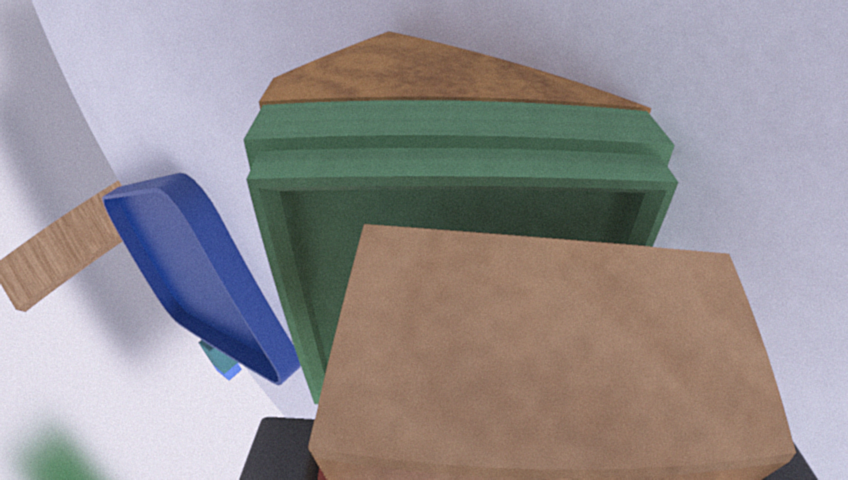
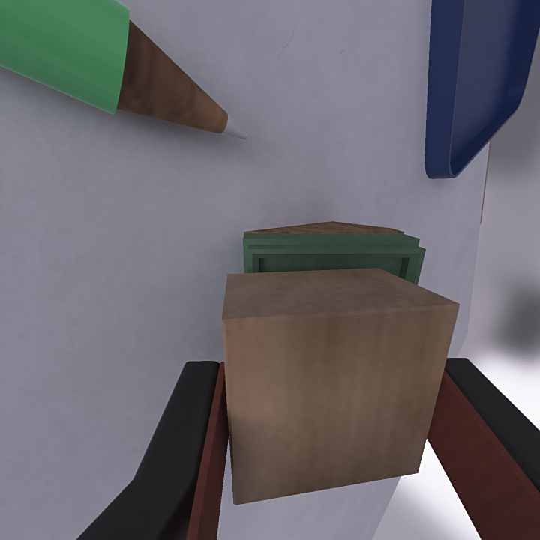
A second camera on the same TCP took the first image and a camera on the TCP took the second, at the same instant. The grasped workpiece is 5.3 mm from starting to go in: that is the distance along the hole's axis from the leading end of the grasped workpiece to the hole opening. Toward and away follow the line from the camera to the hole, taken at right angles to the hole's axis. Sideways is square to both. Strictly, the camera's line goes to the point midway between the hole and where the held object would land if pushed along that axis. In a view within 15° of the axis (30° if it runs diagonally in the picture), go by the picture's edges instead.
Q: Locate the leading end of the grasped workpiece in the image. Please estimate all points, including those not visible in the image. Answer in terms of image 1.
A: (527, 343)

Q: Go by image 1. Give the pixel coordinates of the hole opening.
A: (459, 322)

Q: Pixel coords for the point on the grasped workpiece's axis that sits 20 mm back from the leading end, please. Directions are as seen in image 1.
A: (529, 462)

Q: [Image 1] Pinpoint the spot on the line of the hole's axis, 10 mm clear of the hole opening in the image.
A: (463, 373)

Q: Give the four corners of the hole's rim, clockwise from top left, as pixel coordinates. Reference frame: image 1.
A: (276, 200), (650, 201), (568, 391), (327, 397)

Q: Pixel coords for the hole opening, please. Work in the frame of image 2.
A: (329, 326)

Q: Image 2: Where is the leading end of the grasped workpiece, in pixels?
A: (302, 337)

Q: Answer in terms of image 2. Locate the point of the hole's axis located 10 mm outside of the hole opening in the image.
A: (338, 344)

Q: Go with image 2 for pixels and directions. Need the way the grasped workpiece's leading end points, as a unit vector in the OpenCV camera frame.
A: [-0.14, -0.27, 0.95]

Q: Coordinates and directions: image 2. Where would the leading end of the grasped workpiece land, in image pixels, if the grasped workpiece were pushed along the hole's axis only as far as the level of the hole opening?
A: (300, 329)

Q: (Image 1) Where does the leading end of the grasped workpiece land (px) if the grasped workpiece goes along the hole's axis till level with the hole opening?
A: (522, 317)

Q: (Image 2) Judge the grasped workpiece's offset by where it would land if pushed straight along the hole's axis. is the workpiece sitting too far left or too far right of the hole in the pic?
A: too far left

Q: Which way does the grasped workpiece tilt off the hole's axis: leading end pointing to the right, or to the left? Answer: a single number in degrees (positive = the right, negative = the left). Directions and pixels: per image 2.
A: -7.3

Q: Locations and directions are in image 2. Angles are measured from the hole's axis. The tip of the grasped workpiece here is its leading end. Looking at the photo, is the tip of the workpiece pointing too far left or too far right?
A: It's pointing too far left.

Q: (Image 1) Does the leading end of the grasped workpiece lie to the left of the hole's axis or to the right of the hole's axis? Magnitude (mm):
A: right, 11 mm
